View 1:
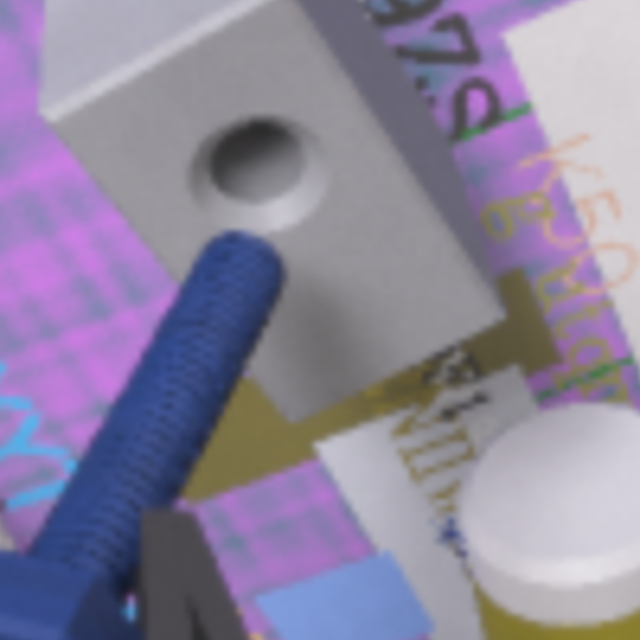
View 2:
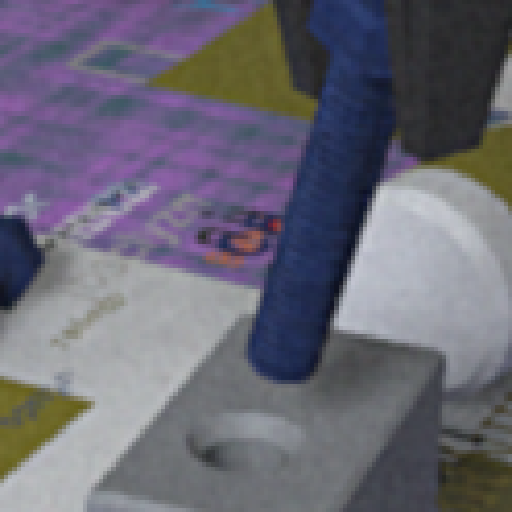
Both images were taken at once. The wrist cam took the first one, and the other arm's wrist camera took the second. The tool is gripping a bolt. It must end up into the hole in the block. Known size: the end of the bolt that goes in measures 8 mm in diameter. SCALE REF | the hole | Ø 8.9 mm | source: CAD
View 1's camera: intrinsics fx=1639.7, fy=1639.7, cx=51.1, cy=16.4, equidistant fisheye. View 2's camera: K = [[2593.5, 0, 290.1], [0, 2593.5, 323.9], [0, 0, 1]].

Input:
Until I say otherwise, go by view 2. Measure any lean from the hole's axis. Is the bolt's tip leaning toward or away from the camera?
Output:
It's leaning away from the camera.

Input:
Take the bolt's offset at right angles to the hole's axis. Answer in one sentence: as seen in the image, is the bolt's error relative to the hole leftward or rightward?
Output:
Its error is rightward.

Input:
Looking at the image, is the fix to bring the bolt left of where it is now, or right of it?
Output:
The fix is to bring it left.

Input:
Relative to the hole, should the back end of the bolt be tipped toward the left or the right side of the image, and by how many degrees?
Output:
Toward the left side, 11 degrees
